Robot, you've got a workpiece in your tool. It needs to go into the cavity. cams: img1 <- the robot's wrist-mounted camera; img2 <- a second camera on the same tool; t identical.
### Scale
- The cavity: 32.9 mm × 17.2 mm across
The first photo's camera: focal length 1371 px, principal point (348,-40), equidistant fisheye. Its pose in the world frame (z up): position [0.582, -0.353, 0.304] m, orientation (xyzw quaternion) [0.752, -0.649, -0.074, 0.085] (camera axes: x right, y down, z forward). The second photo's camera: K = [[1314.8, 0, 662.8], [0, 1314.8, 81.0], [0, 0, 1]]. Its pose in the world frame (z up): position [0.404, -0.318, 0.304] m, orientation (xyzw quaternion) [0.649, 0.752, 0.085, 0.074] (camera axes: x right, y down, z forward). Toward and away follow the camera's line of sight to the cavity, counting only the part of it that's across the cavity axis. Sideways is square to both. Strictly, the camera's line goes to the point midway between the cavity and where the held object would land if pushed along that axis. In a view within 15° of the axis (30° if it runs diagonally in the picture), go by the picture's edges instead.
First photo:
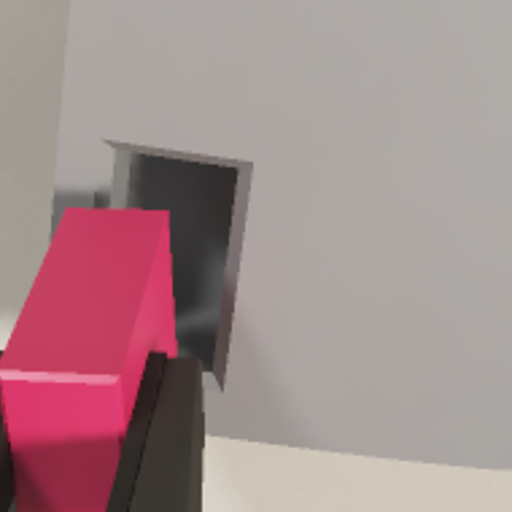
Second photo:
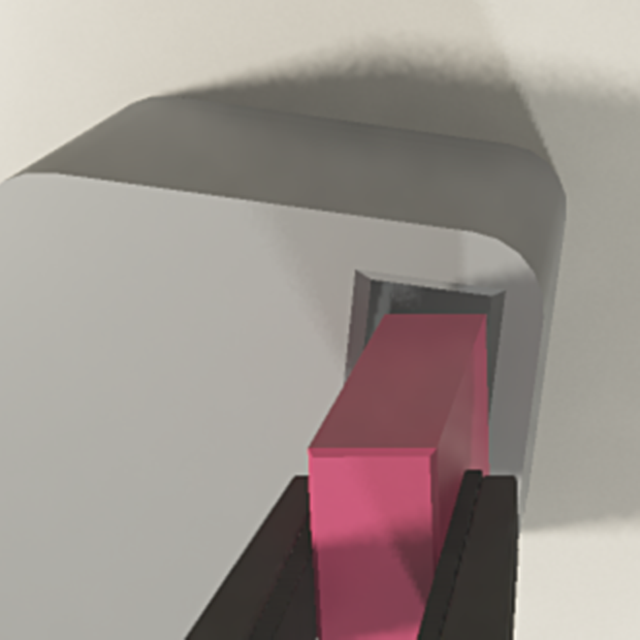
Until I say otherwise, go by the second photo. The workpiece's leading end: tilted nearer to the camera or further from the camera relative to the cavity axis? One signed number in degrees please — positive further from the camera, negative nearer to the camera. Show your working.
Leading end at (439,413)
30 mm back along its center line: (397,524)
If it were straight, that would be at (395,536)
The difference has a component of 10.9 px nearer to the camera
At about 7.78 px/mm, that's 10.9 / 7.78 = 1.4 mm
Its rear end leans asin(1.4 / 30) = 3° that way, so its leading end points further from the camera
=> +3
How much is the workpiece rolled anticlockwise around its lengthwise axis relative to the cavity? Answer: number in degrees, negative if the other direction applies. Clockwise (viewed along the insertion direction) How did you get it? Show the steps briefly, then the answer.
Across its leading end, its midline runs from (394,413) to (483,413)
Matched to the cavity, that would run from (395,407) to (483,419)
So it's rolled about 8° anticlockwise
=> +8
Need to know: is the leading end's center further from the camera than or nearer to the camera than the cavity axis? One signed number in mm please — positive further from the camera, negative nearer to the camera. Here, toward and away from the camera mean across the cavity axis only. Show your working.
The second photo: leading end at (439,413), cavity at (416,399)
The first photo: leading end at (125,302), cavity at (163,271)
Let g be the gap along the axis, d the offset away from the second photo's camera, and s the offset to the right in the second photo
s ≈ 3.6 mm
In the second photo it looks 0.7 mm out along the axis: 0.48 g + 0.88 d - 0.02 s = 0.7
In the first photo it looks 5.6 mm out along the axis: 0.46 g - 0.89 d - 0.06 s = 5.6
Solving: g = 7.0 mm, d = -2.9 mm
=> -2.9
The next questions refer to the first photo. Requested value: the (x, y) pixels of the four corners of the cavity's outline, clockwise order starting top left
(113,154), (237,173), (211,379), (94,361)
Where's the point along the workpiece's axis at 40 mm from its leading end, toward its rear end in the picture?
(71,478)
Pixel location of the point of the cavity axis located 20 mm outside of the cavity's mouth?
(143,339)
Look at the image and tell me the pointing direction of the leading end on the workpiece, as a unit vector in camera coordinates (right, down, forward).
[0.01, -0.27, 0.96]
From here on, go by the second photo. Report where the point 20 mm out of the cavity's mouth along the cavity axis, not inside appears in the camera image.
(388,471)
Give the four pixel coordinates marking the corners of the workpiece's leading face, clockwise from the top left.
(391,317), (481,317), (485,507), (398,507)
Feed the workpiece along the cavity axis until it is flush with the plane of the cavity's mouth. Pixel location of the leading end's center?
(447,390)
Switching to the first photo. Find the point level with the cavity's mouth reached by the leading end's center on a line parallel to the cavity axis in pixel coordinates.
(132,279)
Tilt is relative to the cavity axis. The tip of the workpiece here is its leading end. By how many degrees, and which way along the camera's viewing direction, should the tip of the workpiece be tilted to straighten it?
3° away from the camera
